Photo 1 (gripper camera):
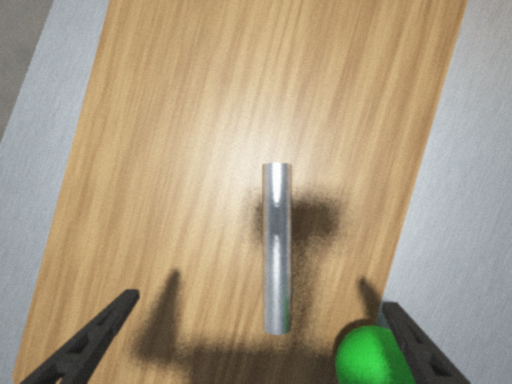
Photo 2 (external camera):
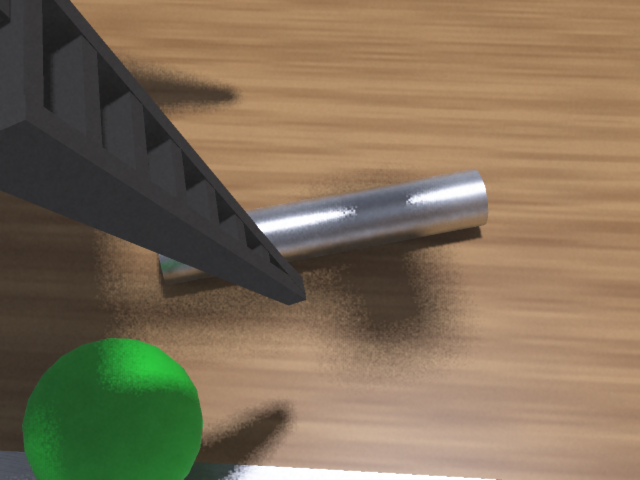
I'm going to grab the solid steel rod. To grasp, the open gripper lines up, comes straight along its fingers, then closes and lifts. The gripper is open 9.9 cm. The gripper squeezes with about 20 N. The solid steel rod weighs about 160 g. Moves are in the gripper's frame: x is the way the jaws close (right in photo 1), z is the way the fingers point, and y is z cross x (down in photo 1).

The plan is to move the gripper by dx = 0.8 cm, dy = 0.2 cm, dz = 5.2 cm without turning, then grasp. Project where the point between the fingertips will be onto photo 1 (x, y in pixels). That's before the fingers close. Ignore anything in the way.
(276, 239)

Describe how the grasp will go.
It's held firmly, and lifts cleanly.

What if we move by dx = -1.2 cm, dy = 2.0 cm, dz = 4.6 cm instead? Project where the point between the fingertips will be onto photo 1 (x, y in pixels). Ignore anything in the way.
(241, 271)

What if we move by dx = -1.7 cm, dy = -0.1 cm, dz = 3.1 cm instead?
(228, 253)

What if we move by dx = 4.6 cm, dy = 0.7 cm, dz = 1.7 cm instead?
(360, 290)

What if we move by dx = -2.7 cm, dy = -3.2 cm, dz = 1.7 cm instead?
(199, 209)

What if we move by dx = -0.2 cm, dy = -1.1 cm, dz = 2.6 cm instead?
(257, 242)

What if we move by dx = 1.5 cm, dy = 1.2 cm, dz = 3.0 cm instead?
(289, 279)
